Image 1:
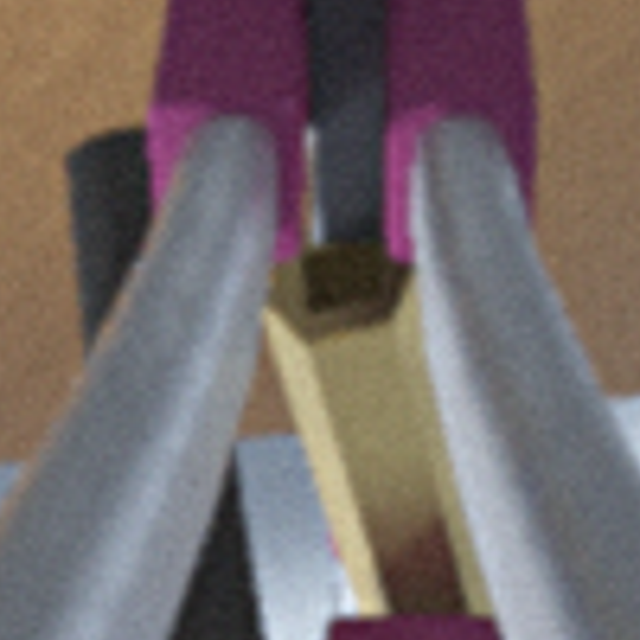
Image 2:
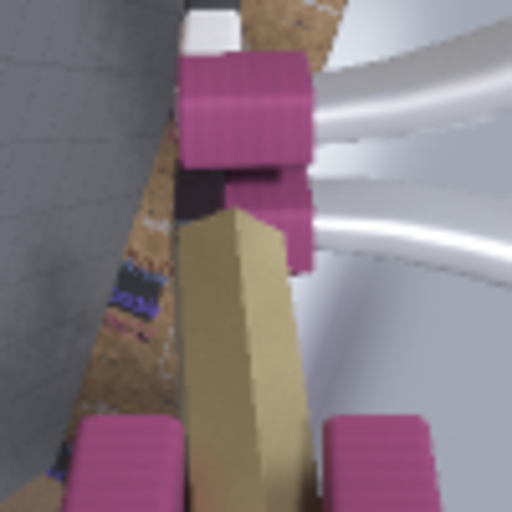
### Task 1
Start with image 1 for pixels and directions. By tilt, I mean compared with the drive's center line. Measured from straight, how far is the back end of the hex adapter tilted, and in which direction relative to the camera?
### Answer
5°, toward the camera

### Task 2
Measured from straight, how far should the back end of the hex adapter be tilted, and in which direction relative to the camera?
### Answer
5°, away from the camera

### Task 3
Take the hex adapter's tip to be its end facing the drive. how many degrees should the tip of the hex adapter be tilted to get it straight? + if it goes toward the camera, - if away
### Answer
+5°

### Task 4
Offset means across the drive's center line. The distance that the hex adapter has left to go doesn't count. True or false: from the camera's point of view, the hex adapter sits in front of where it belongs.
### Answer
True

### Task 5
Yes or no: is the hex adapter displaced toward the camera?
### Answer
Yes

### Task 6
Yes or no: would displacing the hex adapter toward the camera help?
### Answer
No

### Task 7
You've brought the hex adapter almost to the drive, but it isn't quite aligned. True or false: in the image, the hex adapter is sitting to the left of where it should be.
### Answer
True

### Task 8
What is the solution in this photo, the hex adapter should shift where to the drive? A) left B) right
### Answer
B

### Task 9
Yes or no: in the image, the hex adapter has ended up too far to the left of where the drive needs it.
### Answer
Yes

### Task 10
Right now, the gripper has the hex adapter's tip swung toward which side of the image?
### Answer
Left

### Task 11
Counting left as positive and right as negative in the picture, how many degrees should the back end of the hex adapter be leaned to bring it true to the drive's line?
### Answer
11°
